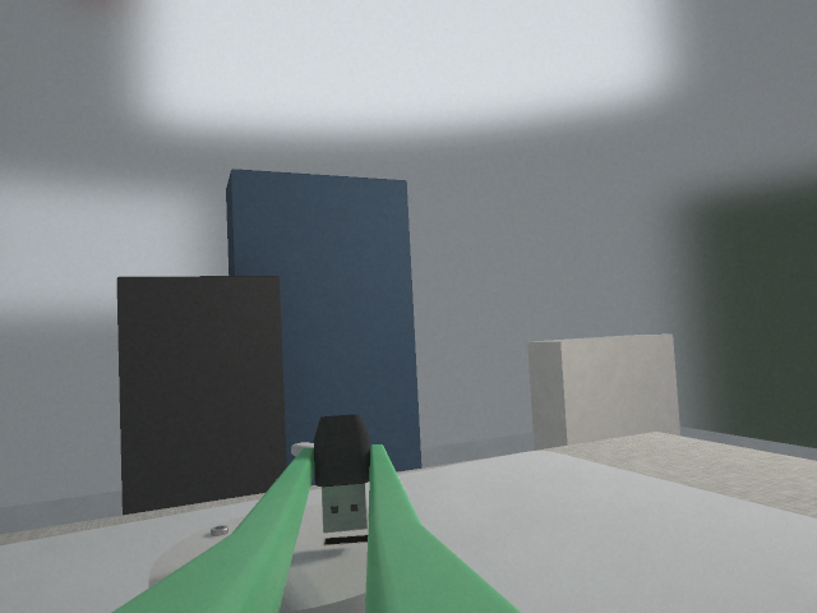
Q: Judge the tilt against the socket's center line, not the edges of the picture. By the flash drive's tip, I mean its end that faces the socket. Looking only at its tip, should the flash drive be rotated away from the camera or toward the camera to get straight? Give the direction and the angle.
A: Away from the camera, 12°

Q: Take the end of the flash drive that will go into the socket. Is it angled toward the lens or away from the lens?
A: Toward the lens

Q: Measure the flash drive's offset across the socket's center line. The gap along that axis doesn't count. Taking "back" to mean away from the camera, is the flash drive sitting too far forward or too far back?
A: too far forward

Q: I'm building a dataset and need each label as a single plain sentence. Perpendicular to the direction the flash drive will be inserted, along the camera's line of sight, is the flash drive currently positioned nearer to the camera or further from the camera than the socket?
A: It is positioned nearer to the camera.
